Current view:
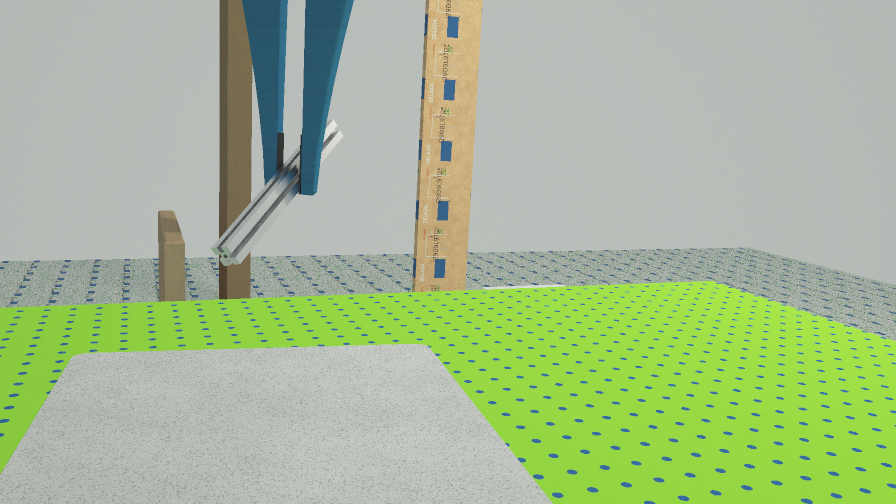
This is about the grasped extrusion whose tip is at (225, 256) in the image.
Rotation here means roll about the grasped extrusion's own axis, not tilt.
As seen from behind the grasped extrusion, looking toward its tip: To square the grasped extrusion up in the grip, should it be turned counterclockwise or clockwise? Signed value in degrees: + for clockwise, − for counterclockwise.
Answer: -17
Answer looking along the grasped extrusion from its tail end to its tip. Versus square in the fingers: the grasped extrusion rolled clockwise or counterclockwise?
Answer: Clockwise
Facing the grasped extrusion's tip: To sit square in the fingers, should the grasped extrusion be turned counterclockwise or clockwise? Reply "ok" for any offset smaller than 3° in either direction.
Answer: Clockwise
